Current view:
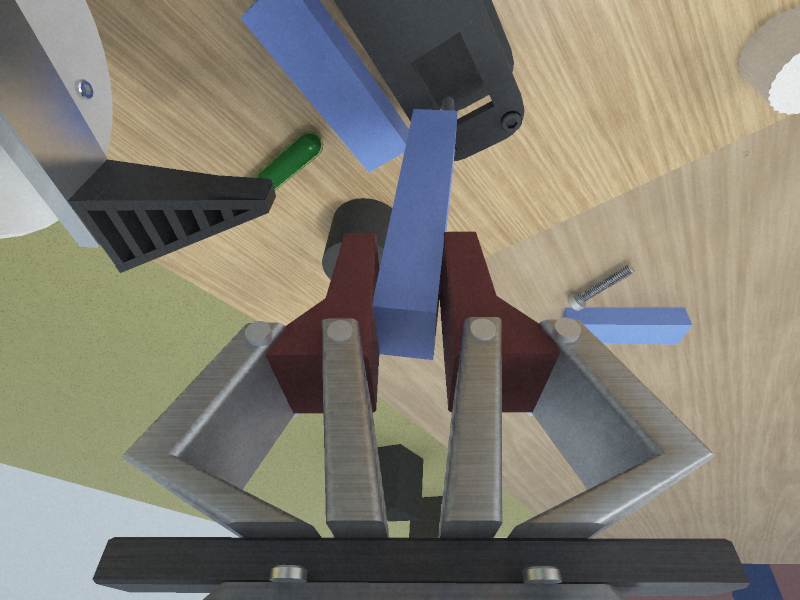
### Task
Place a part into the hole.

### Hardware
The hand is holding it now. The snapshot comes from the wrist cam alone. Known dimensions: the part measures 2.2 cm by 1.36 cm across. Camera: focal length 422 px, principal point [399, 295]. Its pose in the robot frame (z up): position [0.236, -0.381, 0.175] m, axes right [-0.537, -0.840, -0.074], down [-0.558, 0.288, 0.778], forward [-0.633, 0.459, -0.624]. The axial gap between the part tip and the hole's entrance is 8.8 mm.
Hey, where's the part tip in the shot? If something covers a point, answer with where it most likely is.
[434, 141]
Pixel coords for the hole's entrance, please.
[453, 85]
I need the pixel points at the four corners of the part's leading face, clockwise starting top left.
[413, 108], [457, 110], [453, 170], [414, 167]
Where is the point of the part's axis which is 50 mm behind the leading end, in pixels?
[416, 258]
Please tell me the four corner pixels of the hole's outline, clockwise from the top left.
[409, 63], [459, 31], [494, 106], [448, 130]
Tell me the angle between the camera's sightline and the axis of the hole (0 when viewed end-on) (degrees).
25 deg
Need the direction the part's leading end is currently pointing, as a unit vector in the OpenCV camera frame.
[0.14, -0.82, 0.56]
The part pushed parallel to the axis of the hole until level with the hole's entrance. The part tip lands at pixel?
[435, 127]
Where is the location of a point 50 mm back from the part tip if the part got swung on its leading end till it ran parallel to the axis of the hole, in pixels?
[430, 250]
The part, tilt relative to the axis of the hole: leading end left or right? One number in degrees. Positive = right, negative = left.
4
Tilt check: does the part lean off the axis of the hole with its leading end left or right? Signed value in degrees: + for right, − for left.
4
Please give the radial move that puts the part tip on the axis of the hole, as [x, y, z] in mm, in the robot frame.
[9.2, -11.6, 0.0]
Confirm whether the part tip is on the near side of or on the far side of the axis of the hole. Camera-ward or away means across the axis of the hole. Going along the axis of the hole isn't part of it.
Far side
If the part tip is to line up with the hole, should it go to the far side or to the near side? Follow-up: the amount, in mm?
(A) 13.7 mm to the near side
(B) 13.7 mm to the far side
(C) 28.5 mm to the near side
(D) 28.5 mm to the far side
A
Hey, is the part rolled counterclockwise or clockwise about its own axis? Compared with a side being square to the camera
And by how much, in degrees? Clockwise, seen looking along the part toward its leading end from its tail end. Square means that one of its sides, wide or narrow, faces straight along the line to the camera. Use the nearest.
Counterclockwise, 6 deg
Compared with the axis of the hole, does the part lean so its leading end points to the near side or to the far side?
Near side
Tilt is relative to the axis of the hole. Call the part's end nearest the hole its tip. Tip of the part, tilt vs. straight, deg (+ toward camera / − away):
4°
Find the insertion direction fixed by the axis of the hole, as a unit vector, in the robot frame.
[0.00, 0.00, -1.00]
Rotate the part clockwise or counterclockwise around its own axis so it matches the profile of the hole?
Counterclockwise
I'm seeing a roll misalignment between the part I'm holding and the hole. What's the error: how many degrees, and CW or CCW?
31° CW
